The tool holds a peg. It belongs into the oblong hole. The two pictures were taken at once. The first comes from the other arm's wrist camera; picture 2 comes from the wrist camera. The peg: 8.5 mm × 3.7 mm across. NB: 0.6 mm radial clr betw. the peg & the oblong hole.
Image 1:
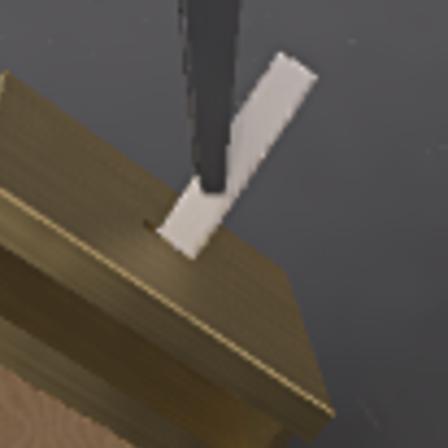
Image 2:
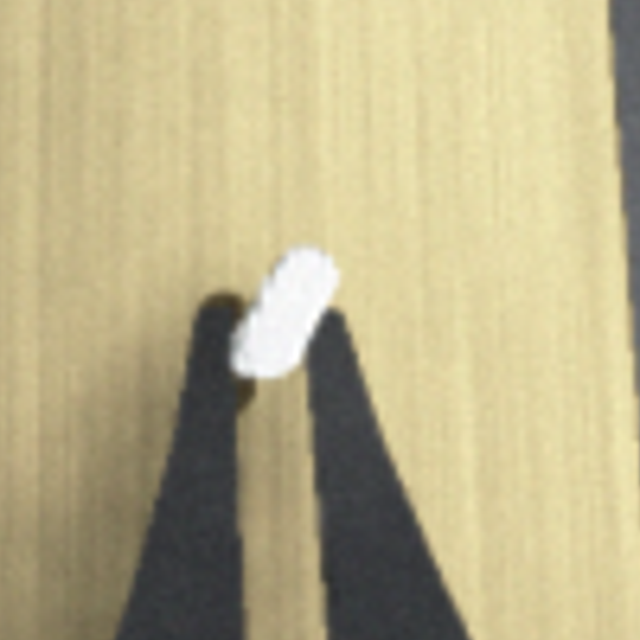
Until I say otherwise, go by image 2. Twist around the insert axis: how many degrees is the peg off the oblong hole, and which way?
29°, clockwise
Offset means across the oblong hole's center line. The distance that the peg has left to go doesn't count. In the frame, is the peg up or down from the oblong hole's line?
It's up from the line in the frame.
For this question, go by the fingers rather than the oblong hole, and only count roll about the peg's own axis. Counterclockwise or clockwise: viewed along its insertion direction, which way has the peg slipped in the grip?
It has slipped clockwise in the grip.
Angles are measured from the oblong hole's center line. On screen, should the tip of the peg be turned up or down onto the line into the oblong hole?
down
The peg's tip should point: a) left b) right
a
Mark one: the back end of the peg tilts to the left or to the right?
left
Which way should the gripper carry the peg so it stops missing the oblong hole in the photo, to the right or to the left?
It should carry it to the left.
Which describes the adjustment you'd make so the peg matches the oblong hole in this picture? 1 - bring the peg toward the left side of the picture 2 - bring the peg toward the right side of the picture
1
